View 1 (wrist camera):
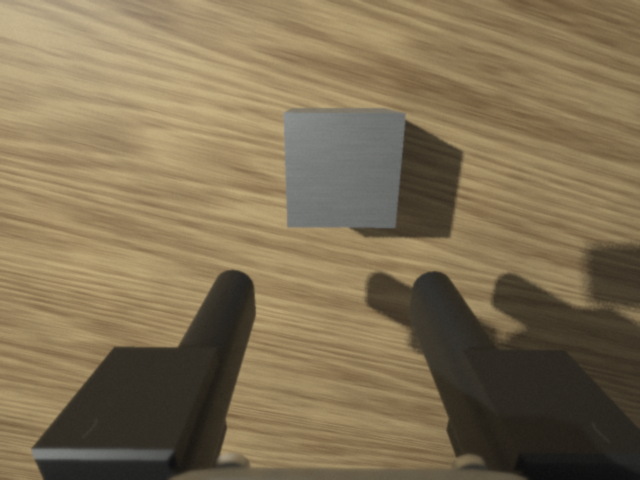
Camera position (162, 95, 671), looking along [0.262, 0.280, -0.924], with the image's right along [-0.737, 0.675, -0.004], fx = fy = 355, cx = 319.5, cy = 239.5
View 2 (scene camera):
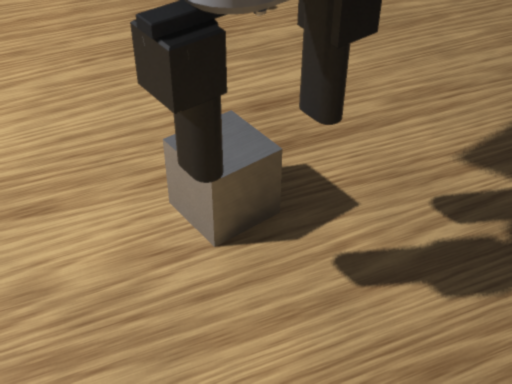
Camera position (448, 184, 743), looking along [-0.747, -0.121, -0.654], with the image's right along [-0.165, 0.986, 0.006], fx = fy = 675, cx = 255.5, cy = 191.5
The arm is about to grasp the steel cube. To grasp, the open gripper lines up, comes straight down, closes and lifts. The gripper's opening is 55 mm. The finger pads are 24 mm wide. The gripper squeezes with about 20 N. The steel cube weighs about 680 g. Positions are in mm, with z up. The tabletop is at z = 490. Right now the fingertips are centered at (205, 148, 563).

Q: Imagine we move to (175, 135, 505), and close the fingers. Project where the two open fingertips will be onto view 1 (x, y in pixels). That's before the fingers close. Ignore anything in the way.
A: (300, 180) and (416, 181)

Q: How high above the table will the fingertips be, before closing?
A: 15 mm

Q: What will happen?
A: A finger hits the steel cube on the way in.

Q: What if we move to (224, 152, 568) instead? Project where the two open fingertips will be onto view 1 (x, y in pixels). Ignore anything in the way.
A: (223, 346) and (377, 347)

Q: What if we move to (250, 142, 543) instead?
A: (180, 328) and (307, 329)

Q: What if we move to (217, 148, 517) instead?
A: (254, 263) and (368, 264)

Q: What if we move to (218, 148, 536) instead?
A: (244, 284) and (370, 285)

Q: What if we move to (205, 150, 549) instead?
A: (265, 285) and (406, 286)

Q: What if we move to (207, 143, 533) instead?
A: (256, 259) and (384, 260)

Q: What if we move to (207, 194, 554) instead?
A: (335, 362) and (467, 363)
